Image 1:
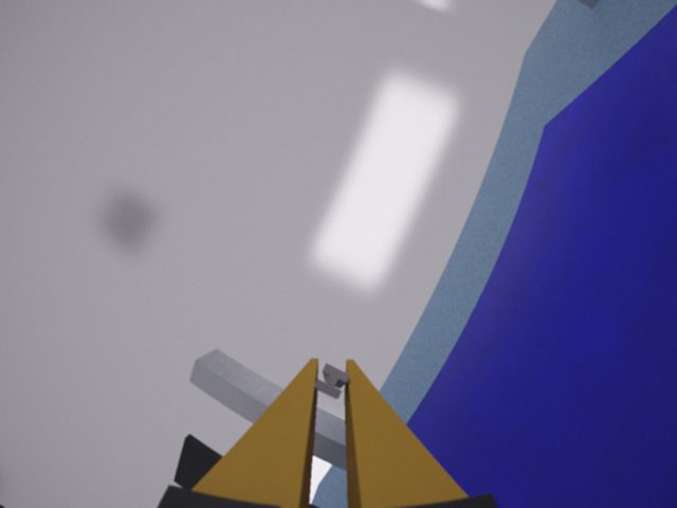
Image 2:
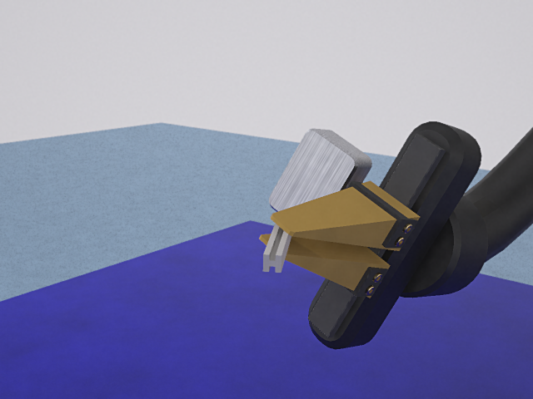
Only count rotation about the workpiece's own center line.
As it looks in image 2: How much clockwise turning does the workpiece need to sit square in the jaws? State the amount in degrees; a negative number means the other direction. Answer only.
25.5
